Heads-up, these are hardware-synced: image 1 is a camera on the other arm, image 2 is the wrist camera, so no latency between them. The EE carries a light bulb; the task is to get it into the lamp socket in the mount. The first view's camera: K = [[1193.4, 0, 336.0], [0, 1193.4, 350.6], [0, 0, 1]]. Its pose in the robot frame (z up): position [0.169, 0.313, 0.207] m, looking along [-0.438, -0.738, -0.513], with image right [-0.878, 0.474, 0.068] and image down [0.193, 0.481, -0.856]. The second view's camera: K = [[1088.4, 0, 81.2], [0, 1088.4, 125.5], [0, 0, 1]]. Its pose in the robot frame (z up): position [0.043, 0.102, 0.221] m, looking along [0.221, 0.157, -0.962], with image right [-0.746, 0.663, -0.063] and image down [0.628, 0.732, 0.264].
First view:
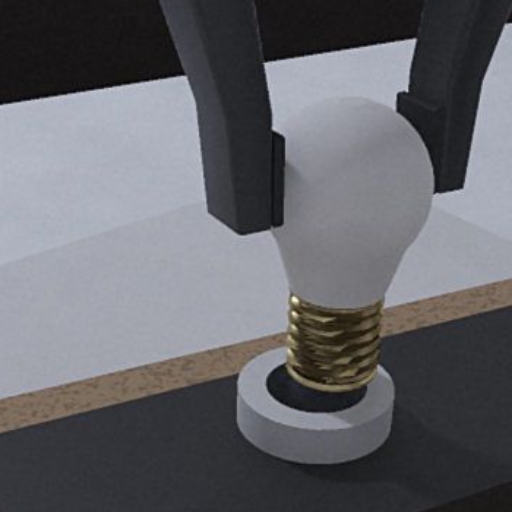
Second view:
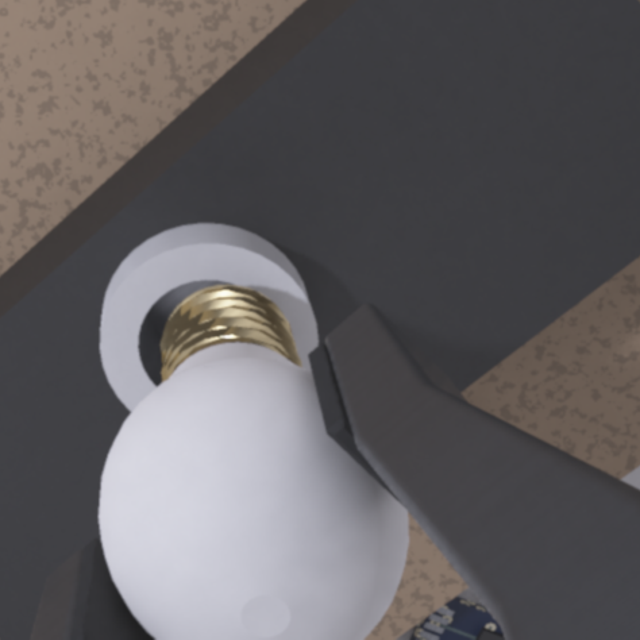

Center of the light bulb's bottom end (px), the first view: (331, 368)
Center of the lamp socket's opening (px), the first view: (316, 384)
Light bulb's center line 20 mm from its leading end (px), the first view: (339, 269)
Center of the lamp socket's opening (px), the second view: (208, 345)
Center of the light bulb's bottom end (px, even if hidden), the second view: (226, 342)
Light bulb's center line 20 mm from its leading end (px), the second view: (238, 425)
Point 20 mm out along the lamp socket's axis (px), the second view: (217, 426)
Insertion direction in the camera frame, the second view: [0.06, -0.26, 0.96]
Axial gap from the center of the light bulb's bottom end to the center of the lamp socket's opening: 0.3 cm
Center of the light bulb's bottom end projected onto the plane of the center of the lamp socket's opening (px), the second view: (225, 332)
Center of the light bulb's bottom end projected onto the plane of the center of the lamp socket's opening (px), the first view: (330, 381)
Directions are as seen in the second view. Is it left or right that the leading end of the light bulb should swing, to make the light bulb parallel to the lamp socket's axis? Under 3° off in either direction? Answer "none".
none
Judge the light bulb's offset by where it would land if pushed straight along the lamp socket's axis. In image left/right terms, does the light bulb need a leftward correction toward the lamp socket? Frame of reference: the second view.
Yes
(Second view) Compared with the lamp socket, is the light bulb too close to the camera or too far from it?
Too close
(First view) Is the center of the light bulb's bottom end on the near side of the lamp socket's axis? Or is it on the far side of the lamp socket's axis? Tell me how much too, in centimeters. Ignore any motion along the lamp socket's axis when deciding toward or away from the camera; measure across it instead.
0.1 cm to the far side
